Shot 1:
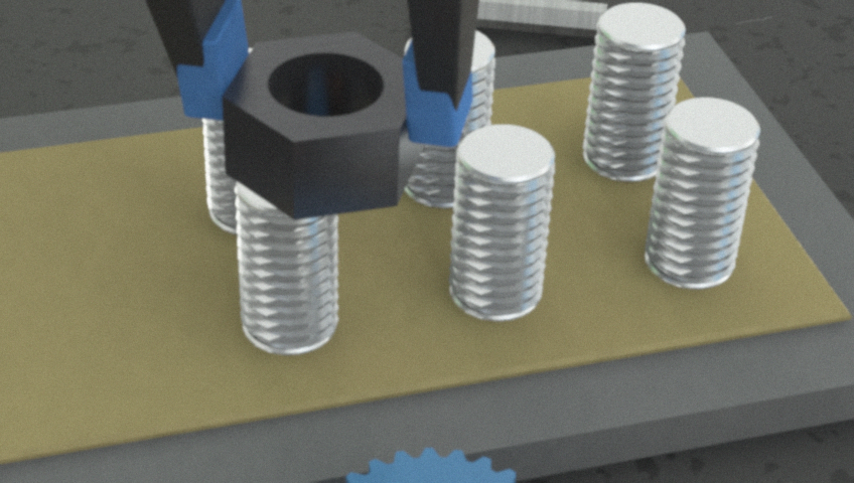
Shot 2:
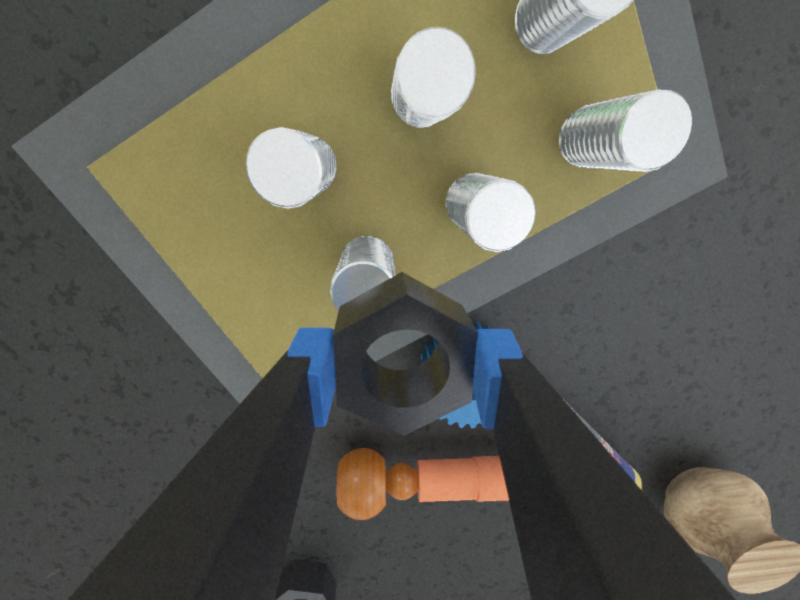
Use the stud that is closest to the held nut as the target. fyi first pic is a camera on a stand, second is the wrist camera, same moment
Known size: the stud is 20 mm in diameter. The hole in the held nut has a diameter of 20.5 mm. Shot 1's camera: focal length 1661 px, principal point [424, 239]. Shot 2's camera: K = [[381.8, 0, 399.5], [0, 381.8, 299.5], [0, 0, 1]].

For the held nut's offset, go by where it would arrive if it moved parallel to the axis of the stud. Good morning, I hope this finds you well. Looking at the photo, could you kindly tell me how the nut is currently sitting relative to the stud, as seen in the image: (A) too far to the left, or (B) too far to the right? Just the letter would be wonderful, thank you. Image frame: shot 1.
B
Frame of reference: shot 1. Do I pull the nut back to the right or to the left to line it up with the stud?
left
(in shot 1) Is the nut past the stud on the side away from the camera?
No
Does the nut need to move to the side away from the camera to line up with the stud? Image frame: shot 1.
Yes
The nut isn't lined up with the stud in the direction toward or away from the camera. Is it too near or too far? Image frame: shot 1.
Too near
